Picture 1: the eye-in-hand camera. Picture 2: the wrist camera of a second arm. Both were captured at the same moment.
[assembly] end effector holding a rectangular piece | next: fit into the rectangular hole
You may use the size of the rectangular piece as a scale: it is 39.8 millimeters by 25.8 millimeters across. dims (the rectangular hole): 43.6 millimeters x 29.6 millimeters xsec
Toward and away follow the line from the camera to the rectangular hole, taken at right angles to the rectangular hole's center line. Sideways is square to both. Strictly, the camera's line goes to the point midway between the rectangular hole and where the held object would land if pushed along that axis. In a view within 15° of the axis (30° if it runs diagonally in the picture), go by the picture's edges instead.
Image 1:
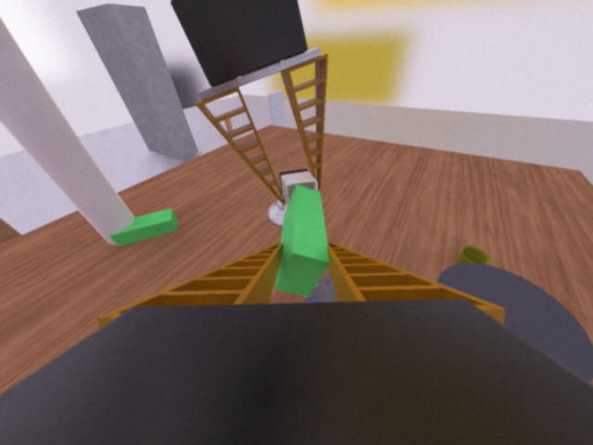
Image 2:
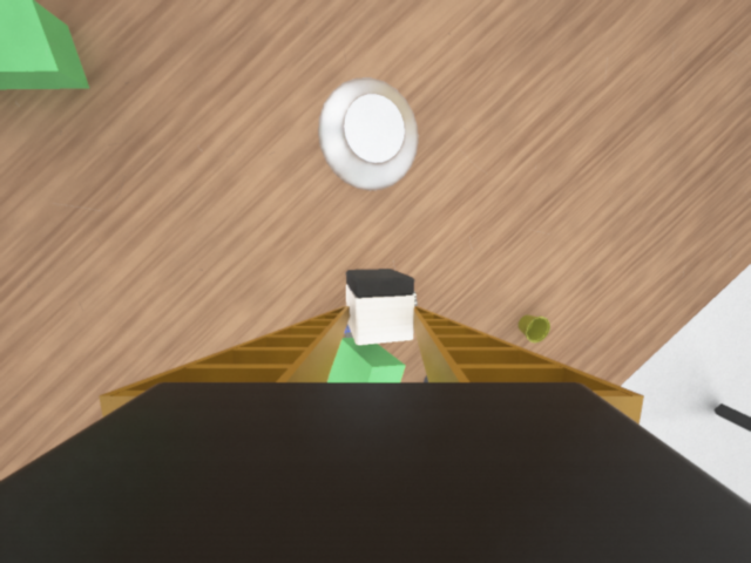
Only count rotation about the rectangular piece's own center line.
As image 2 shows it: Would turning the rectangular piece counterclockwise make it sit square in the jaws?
No
